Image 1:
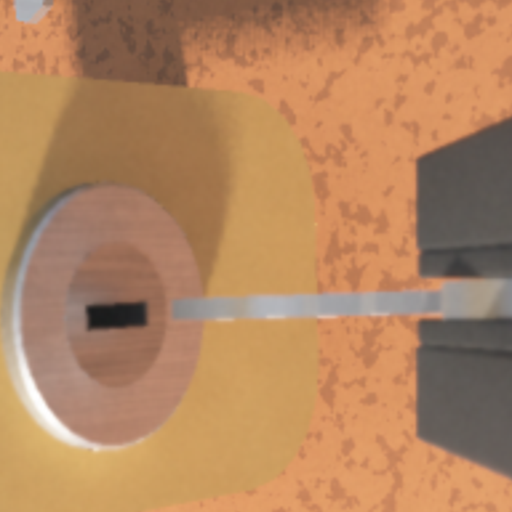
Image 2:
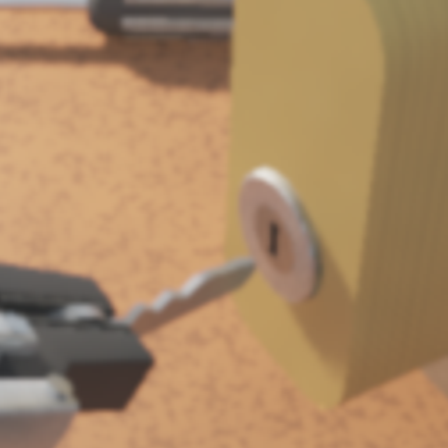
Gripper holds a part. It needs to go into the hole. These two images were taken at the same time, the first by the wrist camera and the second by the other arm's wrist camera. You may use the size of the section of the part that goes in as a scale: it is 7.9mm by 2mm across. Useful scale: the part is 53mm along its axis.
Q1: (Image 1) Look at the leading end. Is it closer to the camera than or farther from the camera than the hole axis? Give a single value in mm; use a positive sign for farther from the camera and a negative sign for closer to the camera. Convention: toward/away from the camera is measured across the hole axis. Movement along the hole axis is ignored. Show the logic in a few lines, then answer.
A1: Image 1: leading end at (180, 309), hole at (117, 315)
Image 2: leading end at (252, 264), hole at (274, 239)
Let g be the gap along the axis, d the offset away from image 1's camera, and s the offset downward in image 1
s ≈ -0.6 mm
In image 1 it looks 6.0 mm out along the axis: 0.71 g + 0.7 d = 6.0
In image 2 it looks 2.8 mm across the axis (down is positive): 0.62 d - 0.79 s = 2.8
Solving: g = 4.8 mm, d = 3.8 mm
Final answer: 3.8

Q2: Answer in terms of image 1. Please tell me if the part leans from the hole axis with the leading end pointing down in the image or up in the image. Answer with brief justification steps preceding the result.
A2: Leading end at (180, 309)
30 mm back along its center line: (455, 301)
If it were straight, that would be at (444, 311)
The difference has a component of 10.2 px up in the image
At about 11.82 px/mm, that's 10.2 / 11.82 = 0.9 mm
Its rear end leans asin(0.9 / 30) = 2° that way, so its leading end points down in the image
Final answer: Down

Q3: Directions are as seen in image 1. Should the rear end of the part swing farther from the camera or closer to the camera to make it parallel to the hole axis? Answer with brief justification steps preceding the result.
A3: If it were straight, the part would be seen about 48° from end-on
It's seen about 51° from end-on
Its rear end leans 51 - 48 = 3° farther from the camera, so its leading end points closer to the camera
Final answer: Closer
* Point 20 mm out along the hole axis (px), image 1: (279, 317)
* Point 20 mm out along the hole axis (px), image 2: (181, 277)
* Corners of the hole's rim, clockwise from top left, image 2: (271, 218), (279, 226), (276, 259), (269, 251)
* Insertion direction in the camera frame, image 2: [0.88, -0.38, 0.28]
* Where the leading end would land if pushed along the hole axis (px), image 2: (274, 255)
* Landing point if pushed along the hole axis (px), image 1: (144, 309)

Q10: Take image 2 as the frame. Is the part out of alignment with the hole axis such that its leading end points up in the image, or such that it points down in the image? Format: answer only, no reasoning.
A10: Up

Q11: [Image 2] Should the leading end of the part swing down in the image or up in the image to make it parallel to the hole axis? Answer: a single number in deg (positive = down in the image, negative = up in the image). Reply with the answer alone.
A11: 3
